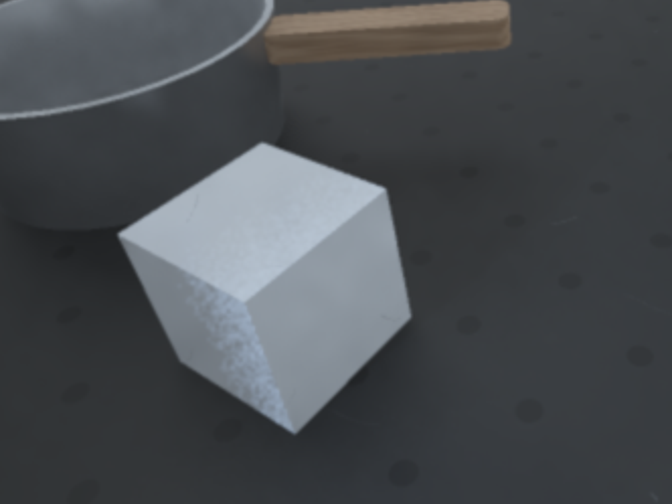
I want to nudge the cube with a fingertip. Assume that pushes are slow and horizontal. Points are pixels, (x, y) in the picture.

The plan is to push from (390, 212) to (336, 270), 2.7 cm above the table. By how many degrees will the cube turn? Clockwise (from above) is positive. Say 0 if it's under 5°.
27
